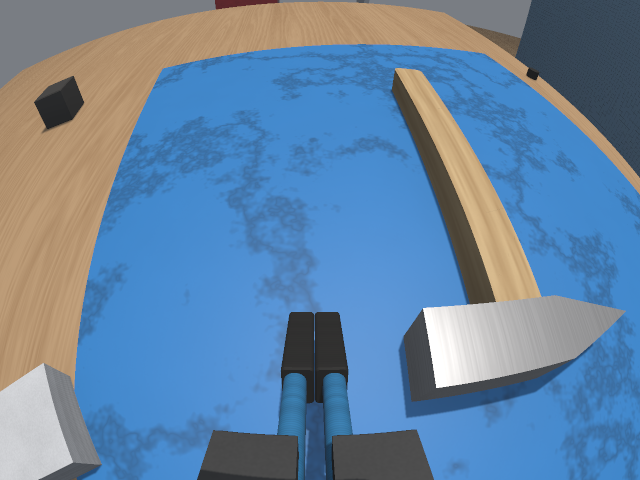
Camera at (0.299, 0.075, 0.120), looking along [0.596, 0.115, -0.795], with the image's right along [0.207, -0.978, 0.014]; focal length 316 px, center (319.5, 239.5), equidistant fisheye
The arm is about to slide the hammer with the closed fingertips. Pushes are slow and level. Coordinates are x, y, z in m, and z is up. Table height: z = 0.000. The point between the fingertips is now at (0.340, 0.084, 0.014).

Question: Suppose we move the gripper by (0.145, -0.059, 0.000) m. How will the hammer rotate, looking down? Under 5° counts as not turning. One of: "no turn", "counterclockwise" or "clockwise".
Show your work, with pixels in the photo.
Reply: The push goes from (314, 327) to (449, 133).
In the photo, it goes mostly up.
The center of mass is at (506, 312).
The push's line passes left of the center of mass.
Pushing up, left of the center of mass, turns it clockwise.
Answer: clockwise
